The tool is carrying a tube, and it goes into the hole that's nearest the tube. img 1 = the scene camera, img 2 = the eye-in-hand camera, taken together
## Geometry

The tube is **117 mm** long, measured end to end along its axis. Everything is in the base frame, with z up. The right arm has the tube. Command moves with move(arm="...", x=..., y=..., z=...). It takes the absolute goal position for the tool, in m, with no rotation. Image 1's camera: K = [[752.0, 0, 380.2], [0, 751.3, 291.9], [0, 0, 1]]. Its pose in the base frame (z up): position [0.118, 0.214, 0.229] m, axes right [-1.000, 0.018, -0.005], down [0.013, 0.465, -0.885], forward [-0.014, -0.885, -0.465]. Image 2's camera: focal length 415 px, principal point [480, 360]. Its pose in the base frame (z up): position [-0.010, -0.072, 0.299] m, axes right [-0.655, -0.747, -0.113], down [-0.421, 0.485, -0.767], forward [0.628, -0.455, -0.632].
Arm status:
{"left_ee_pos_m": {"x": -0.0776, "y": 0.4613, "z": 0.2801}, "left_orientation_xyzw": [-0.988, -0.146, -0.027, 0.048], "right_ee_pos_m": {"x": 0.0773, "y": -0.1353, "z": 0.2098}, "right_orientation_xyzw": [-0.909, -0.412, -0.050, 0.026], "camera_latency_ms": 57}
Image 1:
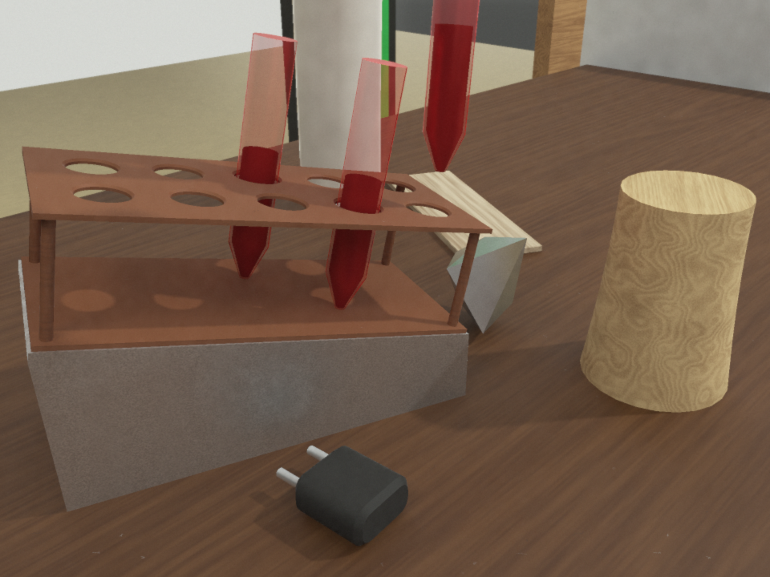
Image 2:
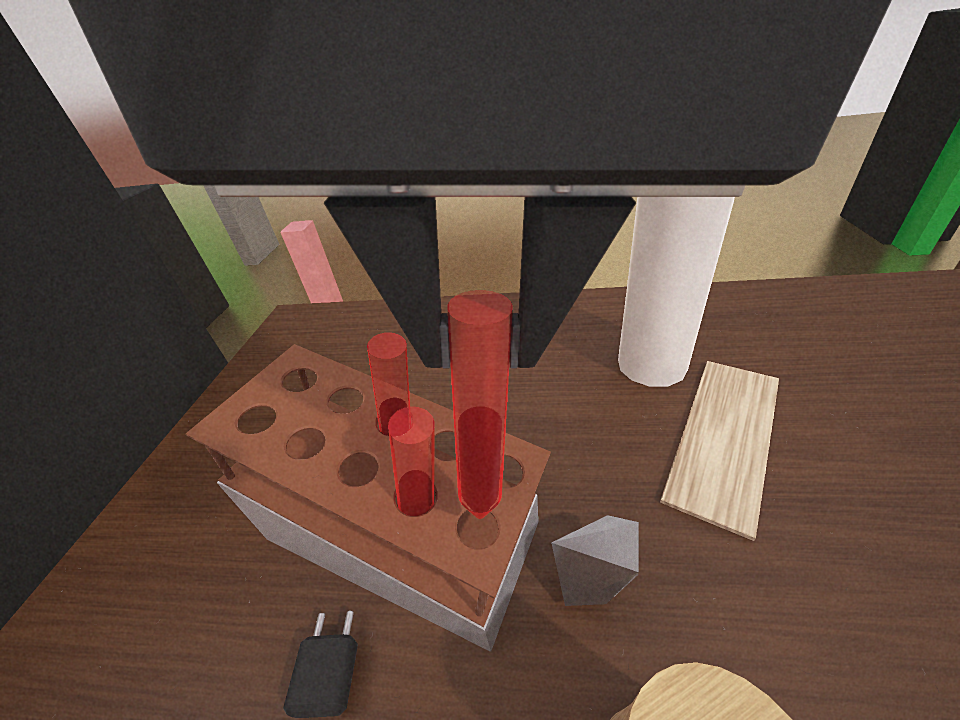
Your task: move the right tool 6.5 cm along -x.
move(arm="right", x=0.0123, y=-0.1353, z=0.2098)

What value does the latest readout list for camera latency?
57 ms
